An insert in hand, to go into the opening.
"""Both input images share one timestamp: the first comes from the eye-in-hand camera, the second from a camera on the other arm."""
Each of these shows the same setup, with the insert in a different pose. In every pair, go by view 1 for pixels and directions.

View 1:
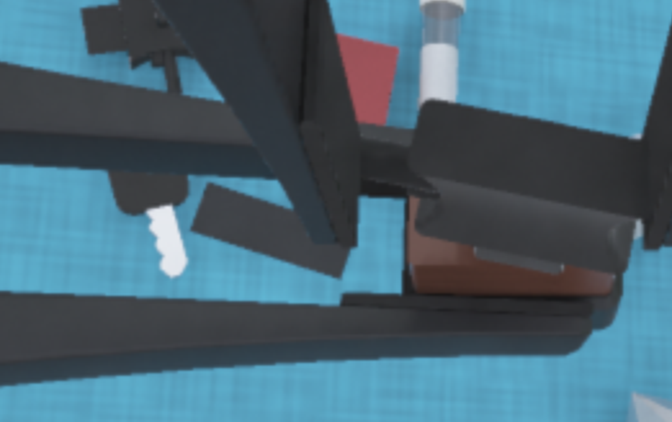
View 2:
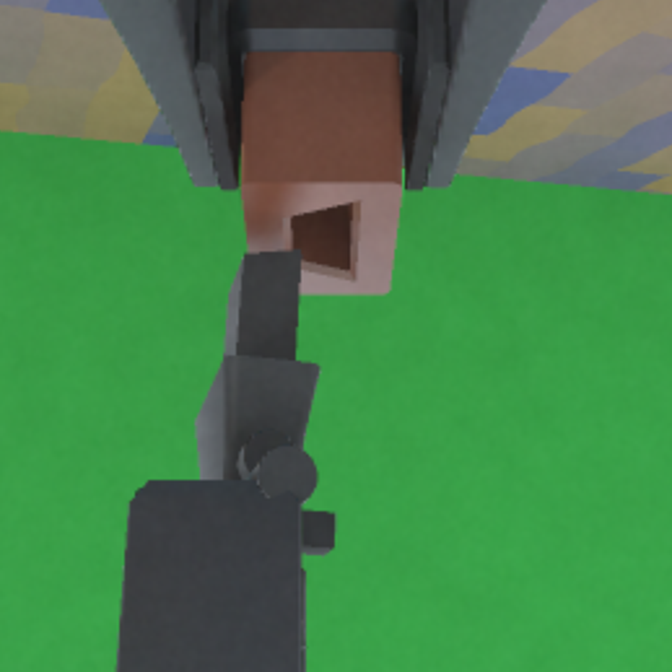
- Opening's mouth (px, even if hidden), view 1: (513, 213)
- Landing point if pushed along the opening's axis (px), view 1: (520, 255)

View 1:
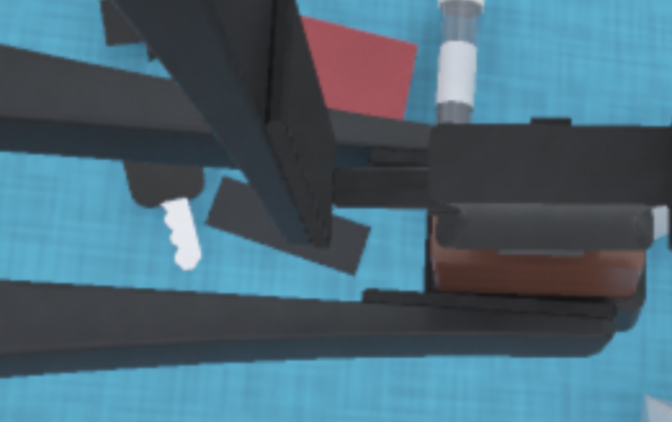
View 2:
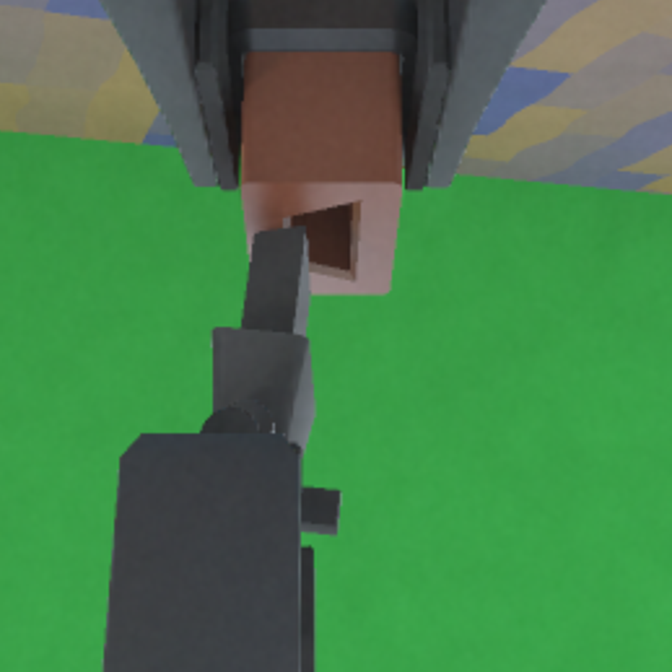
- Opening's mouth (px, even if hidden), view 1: (539, 212)
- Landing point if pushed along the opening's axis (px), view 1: (540, 239)

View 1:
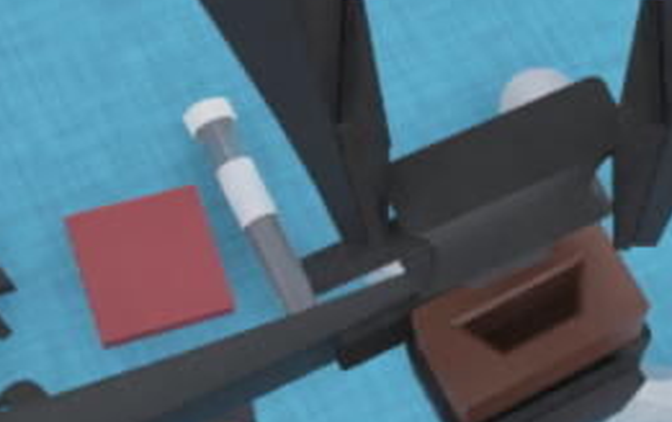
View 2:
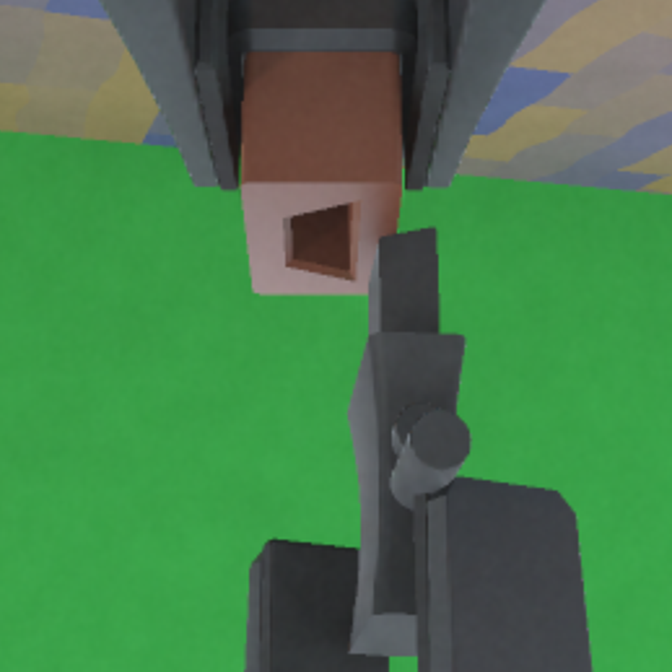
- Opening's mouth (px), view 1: (531, 311)
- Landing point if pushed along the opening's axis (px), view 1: (503, 260)

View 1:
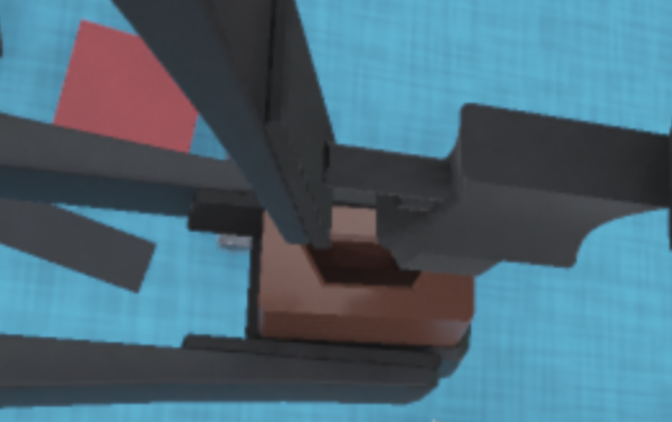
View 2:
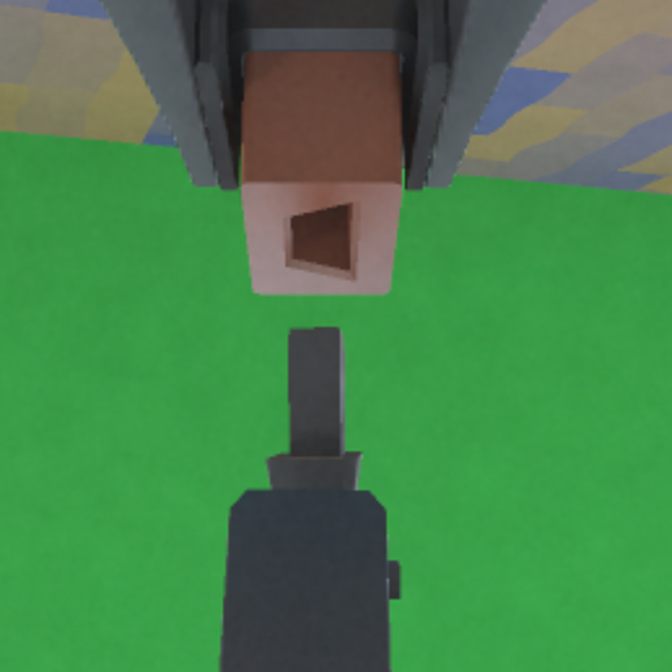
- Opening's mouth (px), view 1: (369, 262)
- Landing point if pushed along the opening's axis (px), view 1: (431, 268)

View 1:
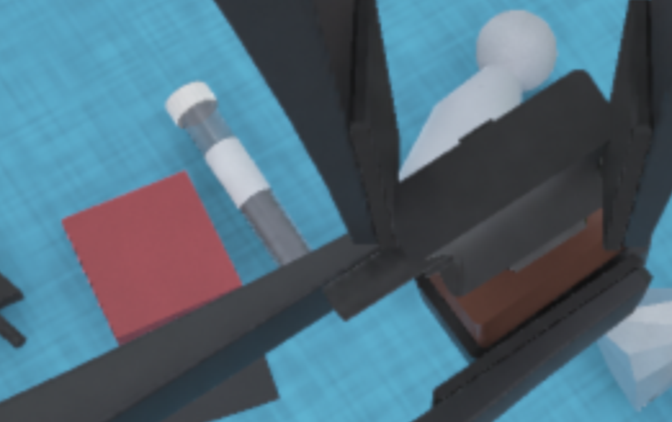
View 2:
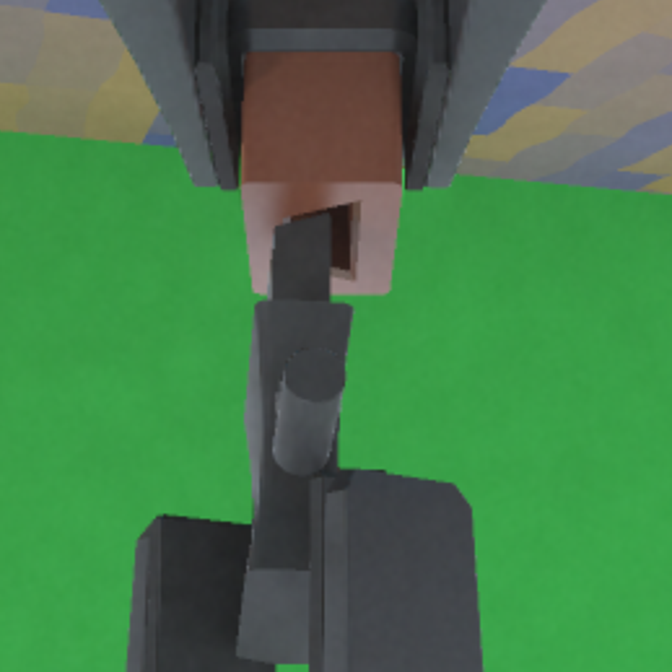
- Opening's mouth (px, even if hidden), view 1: (531, 222)
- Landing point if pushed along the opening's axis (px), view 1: (541, 237)

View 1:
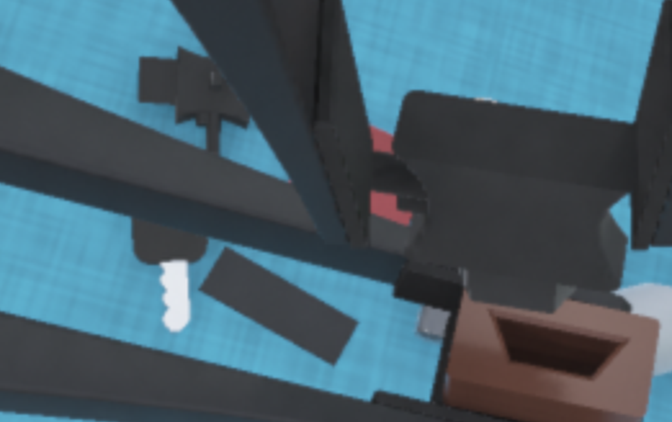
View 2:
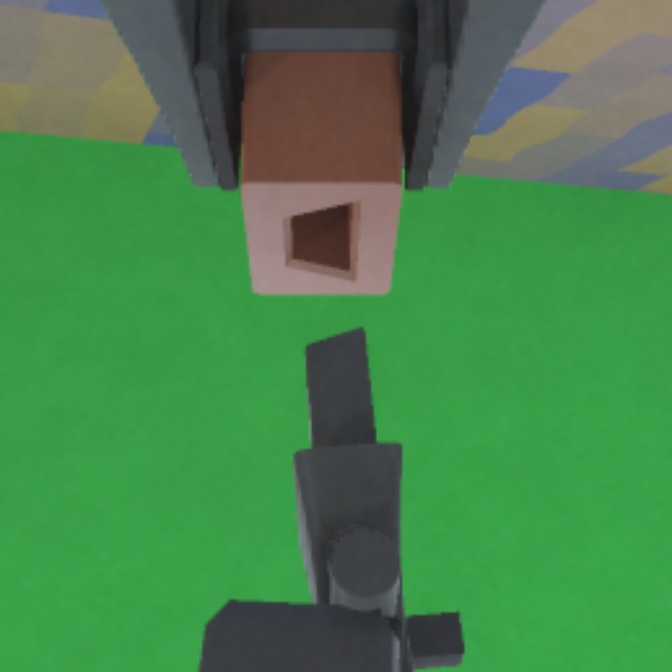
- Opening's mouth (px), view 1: (555, 347)
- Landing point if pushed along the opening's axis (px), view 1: (504, 328)
